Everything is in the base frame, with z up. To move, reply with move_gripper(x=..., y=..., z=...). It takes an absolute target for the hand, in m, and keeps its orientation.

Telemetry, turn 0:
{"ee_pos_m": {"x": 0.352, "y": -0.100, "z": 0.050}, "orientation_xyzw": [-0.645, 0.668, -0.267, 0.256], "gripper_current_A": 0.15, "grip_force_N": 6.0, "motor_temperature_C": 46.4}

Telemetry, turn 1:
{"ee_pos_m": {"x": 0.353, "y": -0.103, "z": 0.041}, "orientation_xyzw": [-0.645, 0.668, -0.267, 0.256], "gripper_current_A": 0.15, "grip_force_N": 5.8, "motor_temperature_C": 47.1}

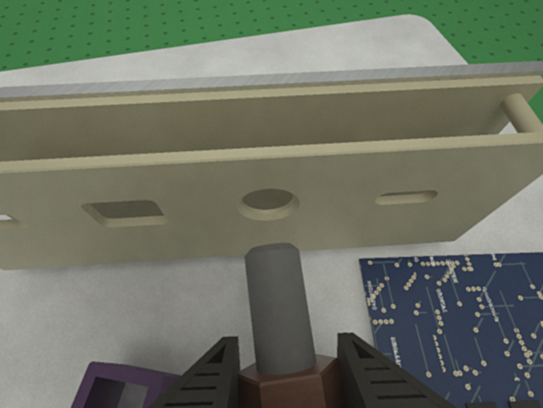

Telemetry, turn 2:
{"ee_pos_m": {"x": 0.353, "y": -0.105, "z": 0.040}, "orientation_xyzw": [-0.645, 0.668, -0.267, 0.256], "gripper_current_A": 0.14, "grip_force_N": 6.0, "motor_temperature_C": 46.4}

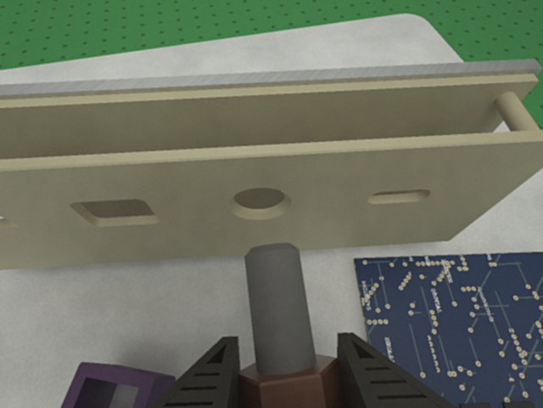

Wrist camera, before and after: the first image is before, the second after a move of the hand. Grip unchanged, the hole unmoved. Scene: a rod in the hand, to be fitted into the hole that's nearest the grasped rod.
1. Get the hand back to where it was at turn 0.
move_gripper(x=0.352, y=-0.100, z=0.050)
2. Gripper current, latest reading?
0.14 A
